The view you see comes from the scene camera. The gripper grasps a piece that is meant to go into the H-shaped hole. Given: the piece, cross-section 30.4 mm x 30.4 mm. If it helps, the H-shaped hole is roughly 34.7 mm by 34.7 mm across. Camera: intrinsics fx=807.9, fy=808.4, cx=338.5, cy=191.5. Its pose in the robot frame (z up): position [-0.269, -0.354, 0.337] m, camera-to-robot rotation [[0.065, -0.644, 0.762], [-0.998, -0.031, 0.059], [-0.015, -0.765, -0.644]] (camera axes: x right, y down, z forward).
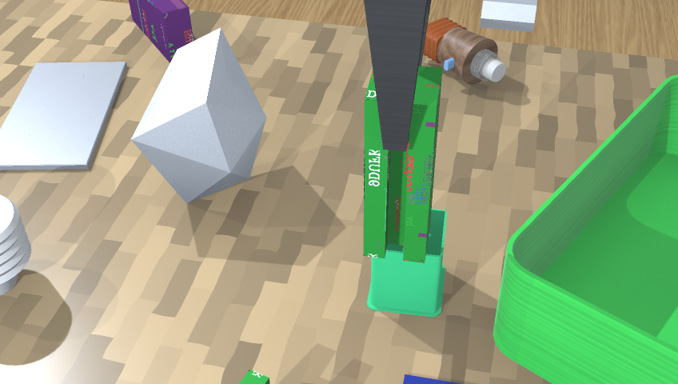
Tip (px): (397, 238)
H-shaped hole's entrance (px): (410, 229)
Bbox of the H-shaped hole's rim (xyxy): [373, 205, 444, 254]
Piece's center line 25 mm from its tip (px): (399, 201)
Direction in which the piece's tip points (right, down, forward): [0.01, 0.76, 0.64]
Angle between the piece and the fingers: 0°
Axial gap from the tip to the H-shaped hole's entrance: 1.1 cm
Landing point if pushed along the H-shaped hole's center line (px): (396, 254)
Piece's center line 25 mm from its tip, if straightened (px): (399, 201)
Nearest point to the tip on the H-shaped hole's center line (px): (411, 213)
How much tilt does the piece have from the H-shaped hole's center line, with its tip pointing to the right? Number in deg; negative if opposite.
0
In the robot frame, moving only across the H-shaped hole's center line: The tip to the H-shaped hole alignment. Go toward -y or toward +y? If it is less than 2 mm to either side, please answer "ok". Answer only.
-y
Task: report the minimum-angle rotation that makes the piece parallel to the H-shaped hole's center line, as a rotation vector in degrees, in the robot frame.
[0, 0, 0]
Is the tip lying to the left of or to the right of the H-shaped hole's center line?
Left
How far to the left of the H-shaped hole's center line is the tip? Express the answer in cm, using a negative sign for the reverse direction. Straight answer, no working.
0.6
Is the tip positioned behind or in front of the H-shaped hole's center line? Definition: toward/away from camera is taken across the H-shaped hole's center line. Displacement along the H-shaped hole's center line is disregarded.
In front
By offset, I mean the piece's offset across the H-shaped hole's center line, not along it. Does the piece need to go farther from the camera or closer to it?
Farther from the camera, by 19 mm.
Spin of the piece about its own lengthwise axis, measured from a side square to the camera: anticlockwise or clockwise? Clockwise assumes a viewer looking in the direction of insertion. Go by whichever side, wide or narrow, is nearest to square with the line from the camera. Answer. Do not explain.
Clockwise
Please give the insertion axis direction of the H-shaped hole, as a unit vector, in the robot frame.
[0.00, 0.00, -1.00]
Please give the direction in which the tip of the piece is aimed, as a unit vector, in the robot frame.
[0.00, 0.00, -1.00]
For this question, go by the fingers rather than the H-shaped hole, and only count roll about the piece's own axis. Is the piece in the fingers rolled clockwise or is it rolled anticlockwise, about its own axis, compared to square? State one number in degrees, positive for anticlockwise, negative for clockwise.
0
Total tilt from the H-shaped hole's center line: 0°
